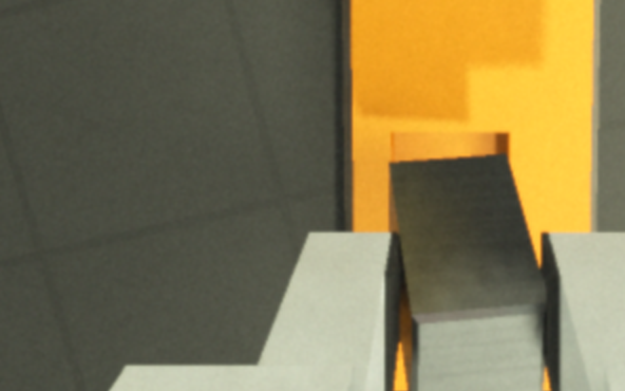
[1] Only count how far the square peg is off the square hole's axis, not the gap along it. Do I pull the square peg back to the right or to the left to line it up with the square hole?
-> right
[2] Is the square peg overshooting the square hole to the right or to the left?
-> left
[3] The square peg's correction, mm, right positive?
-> 0.7 mm
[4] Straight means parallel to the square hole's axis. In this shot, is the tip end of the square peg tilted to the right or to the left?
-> It's tilted to the left.
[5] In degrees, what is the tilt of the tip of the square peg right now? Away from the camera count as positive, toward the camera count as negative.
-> -18°
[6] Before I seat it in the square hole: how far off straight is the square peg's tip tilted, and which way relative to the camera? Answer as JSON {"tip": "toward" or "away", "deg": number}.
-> {"tip": "toward", "deg": 18}
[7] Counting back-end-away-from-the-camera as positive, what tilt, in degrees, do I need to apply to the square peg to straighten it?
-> -18 degrees
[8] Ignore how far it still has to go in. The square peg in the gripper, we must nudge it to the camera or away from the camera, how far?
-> Away from the camera, 7.8 mm.
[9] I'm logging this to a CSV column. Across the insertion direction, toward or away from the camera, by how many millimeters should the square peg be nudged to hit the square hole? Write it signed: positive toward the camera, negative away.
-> -7.8
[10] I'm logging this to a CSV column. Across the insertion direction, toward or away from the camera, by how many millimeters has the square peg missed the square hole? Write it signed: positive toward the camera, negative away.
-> 7.8
